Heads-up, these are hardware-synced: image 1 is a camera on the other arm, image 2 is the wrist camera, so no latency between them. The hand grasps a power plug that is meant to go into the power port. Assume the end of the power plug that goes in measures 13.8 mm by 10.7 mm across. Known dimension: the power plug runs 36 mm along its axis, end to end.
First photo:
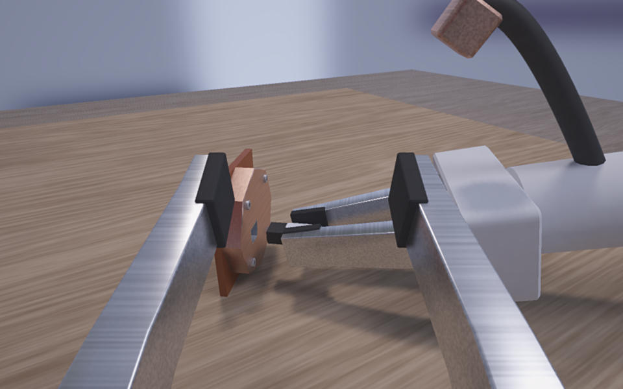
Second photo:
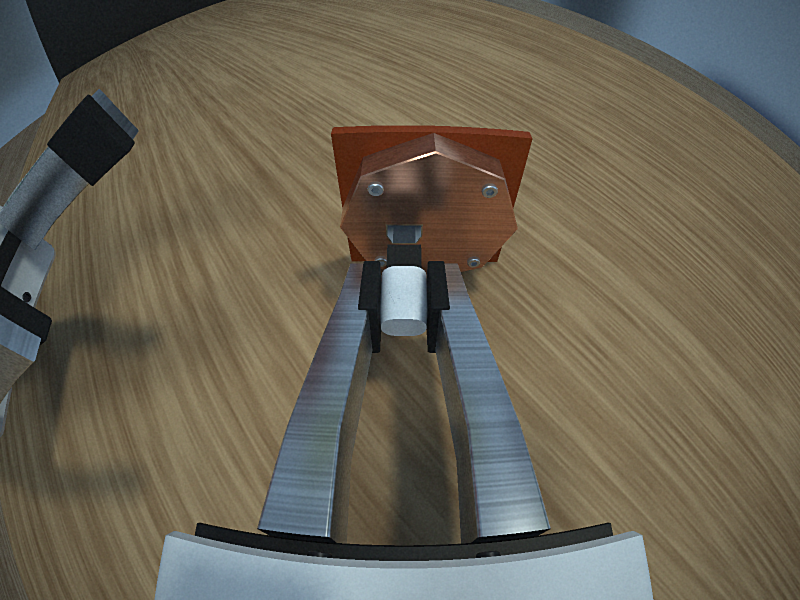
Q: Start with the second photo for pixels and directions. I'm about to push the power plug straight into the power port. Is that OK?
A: Yes. It's lined up and straight, so guide it straight in.

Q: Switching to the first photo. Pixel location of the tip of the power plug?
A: (268, 233)

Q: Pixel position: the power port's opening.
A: (254, 232)

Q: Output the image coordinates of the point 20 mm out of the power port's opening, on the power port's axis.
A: (282, 234)

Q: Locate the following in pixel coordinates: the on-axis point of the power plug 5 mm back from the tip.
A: (276, 233)

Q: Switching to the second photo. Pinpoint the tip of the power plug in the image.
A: (404, 252)

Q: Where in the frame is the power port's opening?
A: (404, 234)

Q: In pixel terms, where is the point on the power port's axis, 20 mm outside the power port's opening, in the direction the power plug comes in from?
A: (404, 270)

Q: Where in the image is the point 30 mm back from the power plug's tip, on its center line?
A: (403, 313)

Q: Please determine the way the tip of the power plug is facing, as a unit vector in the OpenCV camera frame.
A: [0.01, -0.84, 0.54]

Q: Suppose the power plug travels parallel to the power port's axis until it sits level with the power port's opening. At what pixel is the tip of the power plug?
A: (404, 234)

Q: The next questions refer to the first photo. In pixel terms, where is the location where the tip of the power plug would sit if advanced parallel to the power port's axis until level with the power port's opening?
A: (254, 232)
